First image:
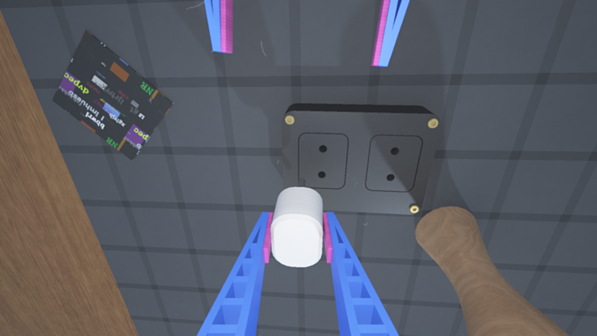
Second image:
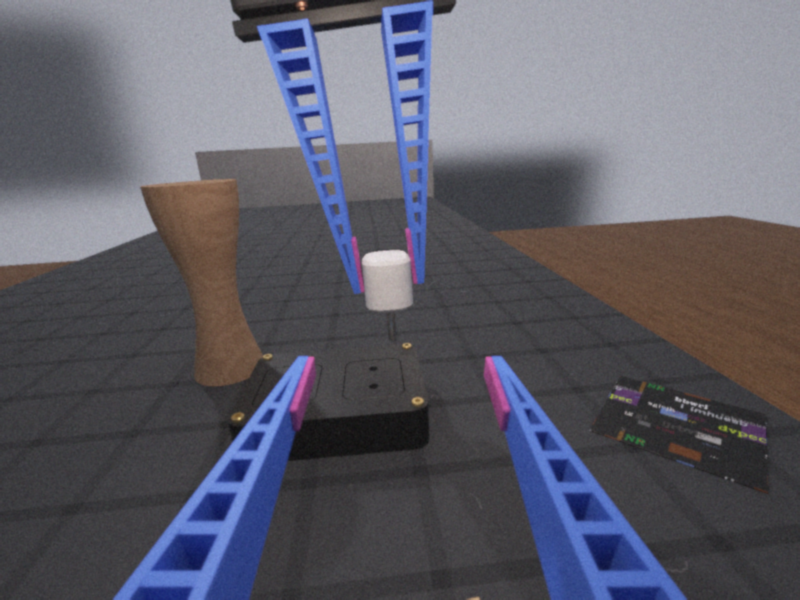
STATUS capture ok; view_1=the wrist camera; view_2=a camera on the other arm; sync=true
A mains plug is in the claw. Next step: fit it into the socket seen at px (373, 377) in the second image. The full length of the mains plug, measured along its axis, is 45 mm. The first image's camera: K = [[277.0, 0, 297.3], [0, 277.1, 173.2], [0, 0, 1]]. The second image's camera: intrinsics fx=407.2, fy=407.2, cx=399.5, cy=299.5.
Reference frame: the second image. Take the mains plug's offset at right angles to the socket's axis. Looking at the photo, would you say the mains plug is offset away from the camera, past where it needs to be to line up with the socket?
Yes
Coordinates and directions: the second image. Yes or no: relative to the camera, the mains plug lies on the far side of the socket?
Yes
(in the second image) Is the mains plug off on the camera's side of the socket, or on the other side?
the other side
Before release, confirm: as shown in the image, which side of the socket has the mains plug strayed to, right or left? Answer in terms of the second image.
Right
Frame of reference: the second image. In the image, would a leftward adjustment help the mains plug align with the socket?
Yes
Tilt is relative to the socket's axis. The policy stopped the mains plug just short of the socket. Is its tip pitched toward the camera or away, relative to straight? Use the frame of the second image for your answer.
Its tip is pitched toward the camera.
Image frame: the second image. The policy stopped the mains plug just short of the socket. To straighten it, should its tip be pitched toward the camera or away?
Its tip should be pitched away from the camera.
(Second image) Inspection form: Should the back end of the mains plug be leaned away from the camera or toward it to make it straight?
The back end should be leaned 4° toward the camera.
